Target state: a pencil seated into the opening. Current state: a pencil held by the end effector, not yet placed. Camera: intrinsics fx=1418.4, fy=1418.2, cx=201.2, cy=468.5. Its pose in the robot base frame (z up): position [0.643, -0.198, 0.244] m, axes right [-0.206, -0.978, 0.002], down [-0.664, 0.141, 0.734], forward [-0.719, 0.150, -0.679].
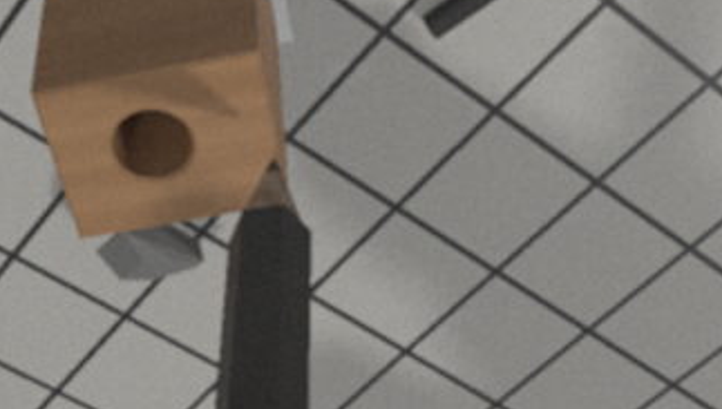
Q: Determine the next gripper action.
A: Swing the pencil's rear end 4 degrees right, pivoting on its leading end. Move the pencil 16.8 mm left and 1.8 mm away from the camera. Then guide it straight in.
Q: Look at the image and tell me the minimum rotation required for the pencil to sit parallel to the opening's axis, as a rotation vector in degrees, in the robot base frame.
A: [3, -3, 0]
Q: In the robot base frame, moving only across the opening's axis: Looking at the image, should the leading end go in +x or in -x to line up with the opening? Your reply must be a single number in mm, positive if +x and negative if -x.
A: 1.4
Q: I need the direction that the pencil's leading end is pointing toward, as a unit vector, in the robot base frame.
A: [-0.05, -0.06, -1.00]
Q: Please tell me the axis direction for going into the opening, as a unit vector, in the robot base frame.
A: [0.00, 0.00, -1.00]
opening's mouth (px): [152, 146]
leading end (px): [273, 162]
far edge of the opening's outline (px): [153, 180]
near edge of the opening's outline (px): [150, 111]
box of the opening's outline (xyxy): [111, 111, 192, 180]
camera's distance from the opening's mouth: 20.4 cm
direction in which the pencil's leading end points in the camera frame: [0.06, -0.71, 0.70]
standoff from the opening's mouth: 6.9 mm
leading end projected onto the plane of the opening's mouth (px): [271, 133]
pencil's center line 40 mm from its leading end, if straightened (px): [286, 364]
